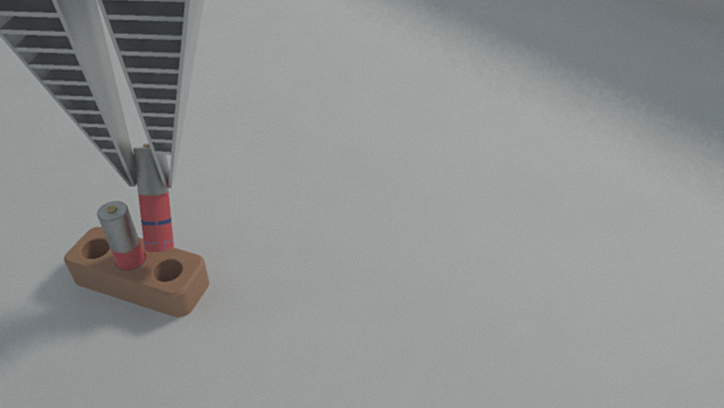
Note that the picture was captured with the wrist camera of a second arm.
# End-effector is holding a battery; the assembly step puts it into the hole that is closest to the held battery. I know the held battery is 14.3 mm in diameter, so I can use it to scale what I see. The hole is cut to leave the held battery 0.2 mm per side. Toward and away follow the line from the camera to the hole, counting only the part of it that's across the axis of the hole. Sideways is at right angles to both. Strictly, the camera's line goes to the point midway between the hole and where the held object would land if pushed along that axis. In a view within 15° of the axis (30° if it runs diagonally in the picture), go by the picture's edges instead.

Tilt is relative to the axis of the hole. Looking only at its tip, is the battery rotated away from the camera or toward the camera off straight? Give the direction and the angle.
Toward the camera, 28.7°
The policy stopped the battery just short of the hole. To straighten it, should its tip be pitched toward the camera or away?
Its tip should be pitched away from the camera.
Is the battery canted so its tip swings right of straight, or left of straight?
Left
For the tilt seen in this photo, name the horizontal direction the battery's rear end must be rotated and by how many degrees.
Left, 10.6°
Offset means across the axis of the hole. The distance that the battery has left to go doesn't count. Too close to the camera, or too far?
Too far.
